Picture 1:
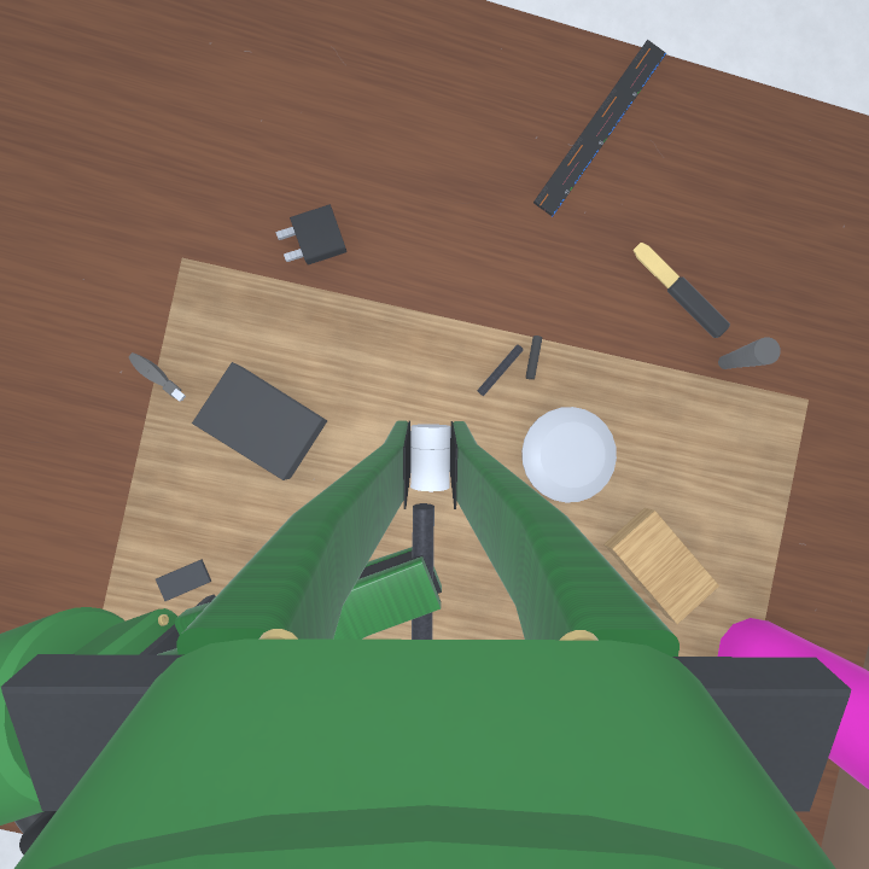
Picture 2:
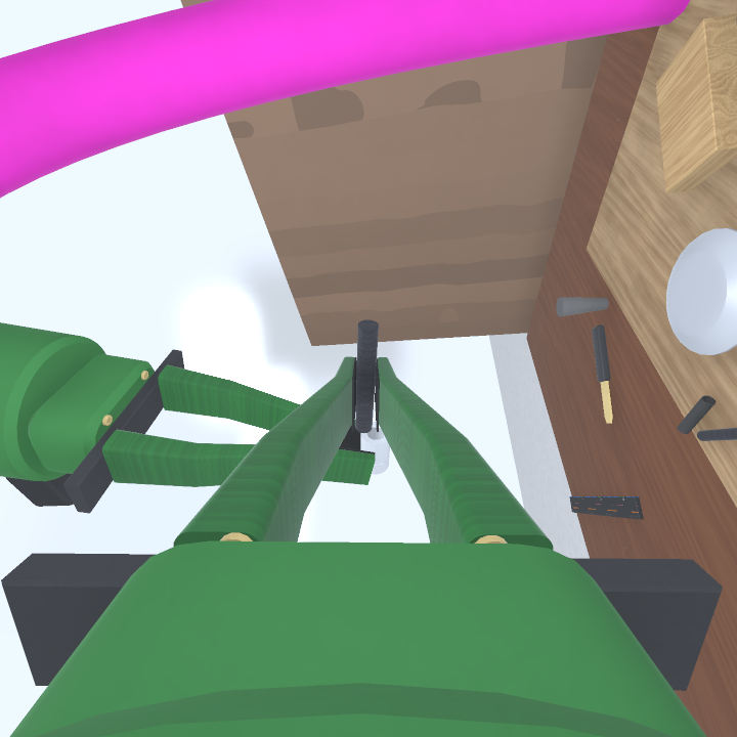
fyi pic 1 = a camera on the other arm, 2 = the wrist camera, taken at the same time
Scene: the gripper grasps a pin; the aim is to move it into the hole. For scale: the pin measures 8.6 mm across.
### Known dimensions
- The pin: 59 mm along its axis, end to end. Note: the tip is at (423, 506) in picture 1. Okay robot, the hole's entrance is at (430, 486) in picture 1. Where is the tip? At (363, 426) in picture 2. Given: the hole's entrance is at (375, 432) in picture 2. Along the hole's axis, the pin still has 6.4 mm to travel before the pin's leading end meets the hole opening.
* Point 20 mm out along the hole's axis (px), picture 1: (429, 534)
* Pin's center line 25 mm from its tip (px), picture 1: (422, 566)
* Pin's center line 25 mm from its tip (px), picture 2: (365, 389)
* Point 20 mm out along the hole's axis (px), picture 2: (376, 404)
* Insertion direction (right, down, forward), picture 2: [-0.01, 0.78, 0.62]
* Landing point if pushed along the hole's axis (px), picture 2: (363, 435)
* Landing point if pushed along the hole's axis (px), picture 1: (423, 490)

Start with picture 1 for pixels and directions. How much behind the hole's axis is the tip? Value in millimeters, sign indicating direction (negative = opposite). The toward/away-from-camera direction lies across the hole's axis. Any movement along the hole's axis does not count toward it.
-6.2

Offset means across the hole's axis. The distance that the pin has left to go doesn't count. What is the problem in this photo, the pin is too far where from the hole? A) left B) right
A

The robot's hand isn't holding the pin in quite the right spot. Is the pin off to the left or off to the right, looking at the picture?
It's off to the left.

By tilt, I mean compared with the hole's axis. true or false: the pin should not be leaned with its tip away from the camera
false

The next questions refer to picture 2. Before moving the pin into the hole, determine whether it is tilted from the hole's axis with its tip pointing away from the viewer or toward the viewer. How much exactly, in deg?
0 deg
